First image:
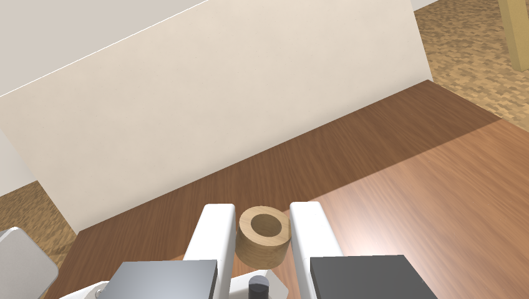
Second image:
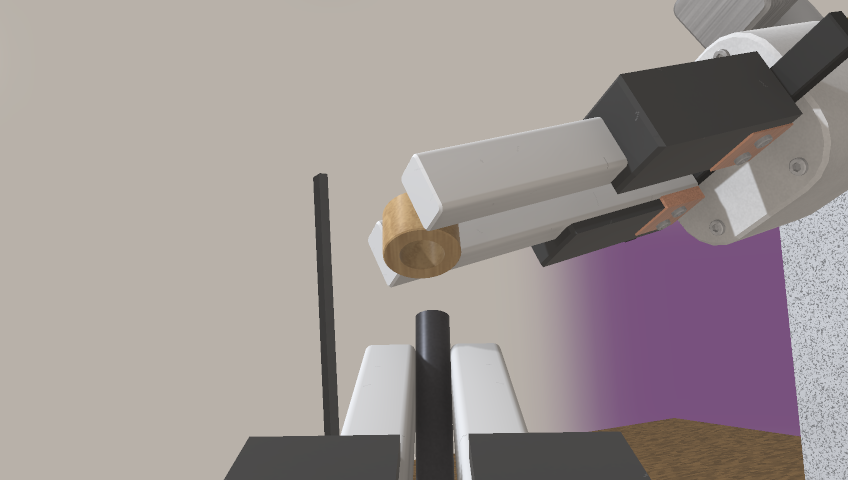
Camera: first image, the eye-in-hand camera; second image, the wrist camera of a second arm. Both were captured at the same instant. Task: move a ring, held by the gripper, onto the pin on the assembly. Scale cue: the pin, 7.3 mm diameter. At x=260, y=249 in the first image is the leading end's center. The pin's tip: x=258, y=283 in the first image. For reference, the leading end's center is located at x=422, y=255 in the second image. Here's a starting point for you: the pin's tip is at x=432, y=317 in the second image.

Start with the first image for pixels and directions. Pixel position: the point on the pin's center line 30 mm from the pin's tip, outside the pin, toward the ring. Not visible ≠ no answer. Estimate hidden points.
x=260, y=222
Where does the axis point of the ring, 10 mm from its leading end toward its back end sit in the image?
x=265, y=228
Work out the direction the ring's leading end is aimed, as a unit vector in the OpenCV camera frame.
[-0.18, 0.80, 0.58]
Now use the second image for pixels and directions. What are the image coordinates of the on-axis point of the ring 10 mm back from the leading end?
x=420, y=222
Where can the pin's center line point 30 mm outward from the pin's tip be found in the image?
x=430, y=203
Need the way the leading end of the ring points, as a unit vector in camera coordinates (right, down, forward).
[0.05, 0.75, -0.66]
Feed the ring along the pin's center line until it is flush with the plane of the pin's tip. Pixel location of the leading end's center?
x=422, y=316
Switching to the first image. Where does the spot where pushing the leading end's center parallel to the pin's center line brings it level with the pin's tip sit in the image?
x=259, y=278
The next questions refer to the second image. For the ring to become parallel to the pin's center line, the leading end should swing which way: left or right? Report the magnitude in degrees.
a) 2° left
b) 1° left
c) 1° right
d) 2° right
a
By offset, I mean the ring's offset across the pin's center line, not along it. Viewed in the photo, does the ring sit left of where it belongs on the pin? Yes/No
Yes
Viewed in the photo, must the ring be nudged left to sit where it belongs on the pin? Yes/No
No
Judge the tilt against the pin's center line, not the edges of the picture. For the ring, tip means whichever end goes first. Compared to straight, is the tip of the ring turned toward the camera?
Yes
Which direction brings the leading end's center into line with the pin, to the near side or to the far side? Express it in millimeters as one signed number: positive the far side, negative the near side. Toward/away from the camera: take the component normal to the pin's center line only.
0.6
